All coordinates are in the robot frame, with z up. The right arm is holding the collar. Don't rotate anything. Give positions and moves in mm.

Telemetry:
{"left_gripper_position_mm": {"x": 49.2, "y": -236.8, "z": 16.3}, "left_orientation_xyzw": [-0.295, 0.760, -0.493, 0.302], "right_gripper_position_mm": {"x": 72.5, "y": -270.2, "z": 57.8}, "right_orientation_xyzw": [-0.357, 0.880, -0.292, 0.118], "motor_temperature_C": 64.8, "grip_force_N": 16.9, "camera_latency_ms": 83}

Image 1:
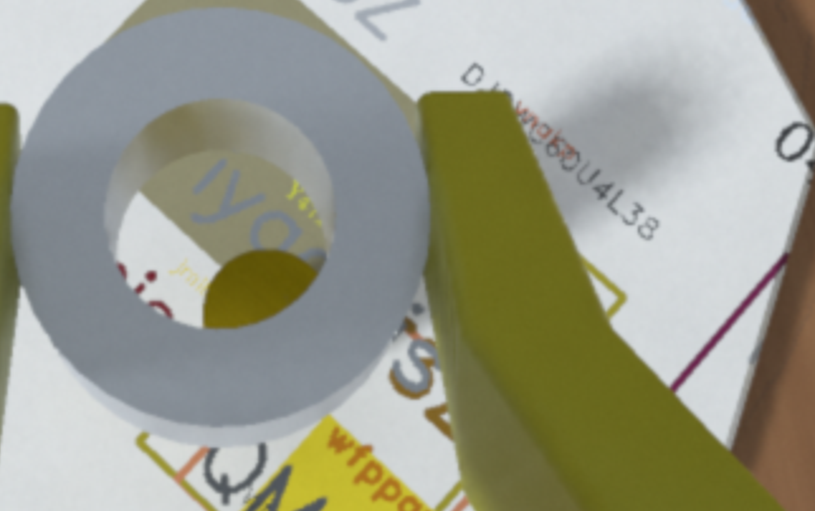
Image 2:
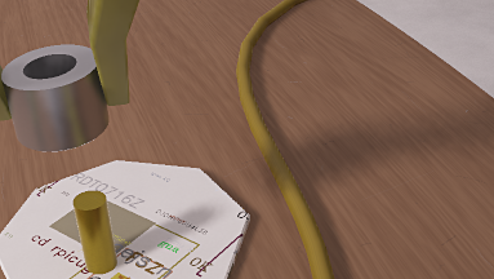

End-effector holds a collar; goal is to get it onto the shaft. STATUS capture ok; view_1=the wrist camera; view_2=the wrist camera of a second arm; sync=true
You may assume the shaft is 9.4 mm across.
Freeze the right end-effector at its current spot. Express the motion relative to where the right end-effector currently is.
{"x": 0.0, "y": 0.0, "z": 0.0}
